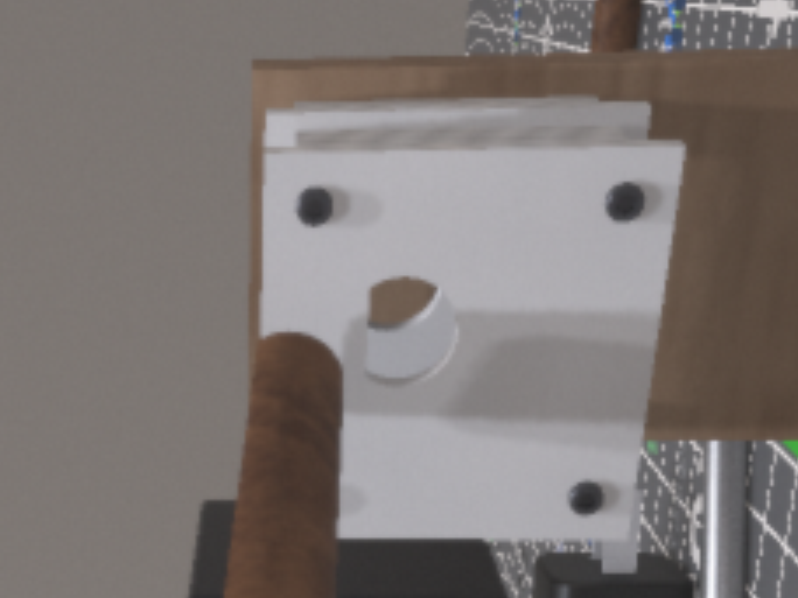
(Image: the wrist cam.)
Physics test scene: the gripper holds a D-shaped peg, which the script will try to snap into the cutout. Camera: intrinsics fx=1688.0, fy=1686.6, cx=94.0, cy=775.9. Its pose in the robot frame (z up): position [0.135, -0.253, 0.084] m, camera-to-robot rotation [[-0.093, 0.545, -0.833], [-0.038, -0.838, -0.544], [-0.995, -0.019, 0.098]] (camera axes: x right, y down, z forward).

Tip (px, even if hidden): [288, 380]
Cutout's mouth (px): [400, 332]
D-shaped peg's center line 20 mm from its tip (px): [280, 468]
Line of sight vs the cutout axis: 19 degrees
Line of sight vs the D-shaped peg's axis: 26 degrees
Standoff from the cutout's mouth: 5.0 mm
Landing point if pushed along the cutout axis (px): [288, 365]
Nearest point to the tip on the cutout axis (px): [403, 347]
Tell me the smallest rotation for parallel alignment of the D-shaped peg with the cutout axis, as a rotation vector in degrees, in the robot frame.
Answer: [0, 2, 6]
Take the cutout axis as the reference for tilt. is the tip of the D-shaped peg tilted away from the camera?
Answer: no
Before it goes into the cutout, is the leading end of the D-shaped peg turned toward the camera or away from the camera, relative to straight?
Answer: toward
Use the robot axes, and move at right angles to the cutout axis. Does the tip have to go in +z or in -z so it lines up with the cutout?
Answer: -z
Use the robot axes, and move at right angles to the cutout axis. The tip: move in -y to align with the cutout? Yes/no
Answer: No
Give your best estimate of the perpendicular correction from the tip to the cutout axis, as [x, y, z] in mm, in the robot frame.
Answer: [0.0, 3.7, -12.3]
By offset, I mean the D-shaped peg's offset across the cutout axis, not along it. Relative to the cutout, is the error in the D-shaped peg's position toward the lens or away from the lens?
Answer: Away from the lens
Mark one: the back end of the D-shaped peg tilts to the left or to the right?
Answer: left
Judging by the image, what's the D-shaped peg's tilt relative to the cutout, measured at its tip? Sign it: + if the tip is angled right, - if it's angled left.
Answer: 3°
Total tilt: 6 degrees
